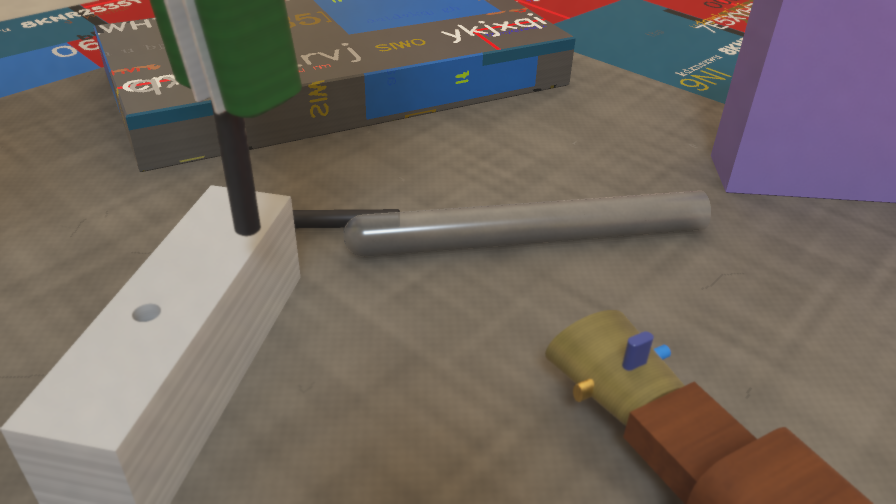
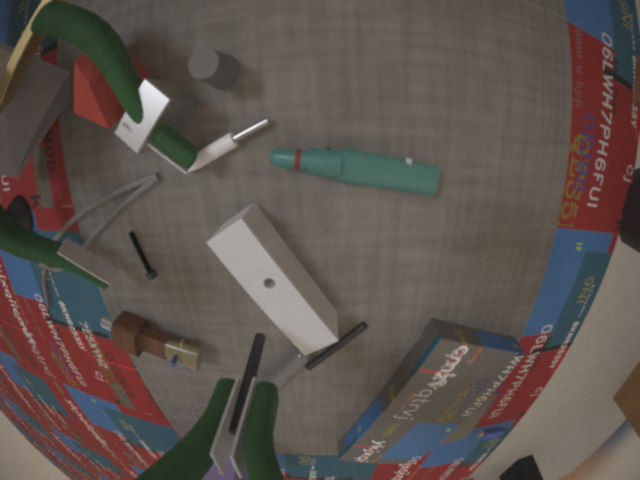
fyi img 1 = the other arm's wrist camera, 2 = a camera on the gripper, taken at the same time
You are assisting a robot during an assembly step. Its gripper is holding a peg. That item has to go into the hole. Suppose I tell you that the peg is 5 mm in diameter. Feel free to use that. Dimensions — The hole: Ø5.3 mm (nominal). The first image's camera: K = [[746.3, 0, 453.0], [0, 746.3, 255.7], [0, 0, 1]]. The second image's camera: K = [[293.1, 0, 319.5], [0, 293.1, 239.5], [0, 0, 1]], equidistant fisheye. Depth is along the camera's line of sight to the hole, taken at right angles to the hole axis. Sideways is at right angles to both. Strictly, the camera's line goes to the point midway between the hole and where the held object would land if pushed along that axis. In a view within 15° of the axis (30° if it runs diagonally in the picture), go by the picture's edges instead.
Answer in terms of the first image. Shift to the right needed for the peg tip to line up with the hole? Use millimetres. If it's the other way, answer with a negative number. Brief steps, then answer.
Tip at [248, 230], hole at [146, 312]
Gap along the axis ≈ 10.9 mm
Pushed straight in, it lands at [255, 273]
Its miss has a component of 114.5 px to the right
Scale that way ≈ 5.35 px/mm
Offset = 114.5 / 5.35 = 21.4 mm
So: -21.4
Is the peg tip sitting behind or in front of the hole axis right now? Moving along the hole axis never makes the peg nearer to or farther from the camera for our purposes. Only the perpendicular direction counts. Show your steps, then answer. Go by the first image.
The first image: tip at [248, 230], hole at [146, 312]
The second image: tip at [260, 336], hole at [269, 283]
Let g be the gap along the axis, d the offset away from the first image's camera, and s the offset to the right in the first image
s ≈ 21.4 mm
In the first image it looks 10.2 mm out along the axis: 0.78 g + 0.63 d - 0.06 s = 10.2
In the second image it looks 3.3 mm across the axis (right is positive): 1.0 d - 0.07 s = 3.3
Solving: g = 10.8 mm, d = 4.8 mm
So: Behind
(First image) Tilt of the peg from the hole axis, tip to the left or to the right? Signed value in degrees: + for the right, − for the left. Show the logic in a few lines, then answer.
Tip at [248, 230]
20 mm back along its center line: [232, 139]
If it were straight, that would be at [232, 139]
The difference has a component of 0.0 px to the left
At about 5.76 px/mm, that's 0.0 / 5.76 = 0.0 mm
Its back end leans asin(0.0 / 20) = 0° that way
So: 0
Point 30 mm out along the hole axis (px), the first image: [107, 177]
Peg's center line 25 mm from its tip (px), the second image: [249, 378]
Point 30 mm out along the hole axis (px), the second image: [255, 327]
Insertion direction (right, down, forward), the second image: [0.02, -0.39, 0.92]
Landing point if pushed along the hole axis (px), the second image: [264, 321]
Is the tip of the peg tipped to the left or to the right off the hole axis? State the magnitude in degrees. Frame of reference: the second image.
0°
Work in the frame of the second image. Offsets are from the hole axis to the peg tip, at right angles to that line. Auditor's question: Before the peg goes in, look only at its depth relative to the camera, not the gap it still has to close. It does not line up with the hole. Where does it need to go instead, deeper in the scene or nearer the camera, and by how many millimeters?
Nearer the camera, 21.7 mm
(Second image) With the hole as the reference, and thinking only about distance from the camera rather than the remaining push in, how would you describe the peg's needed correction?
Closer to the camera
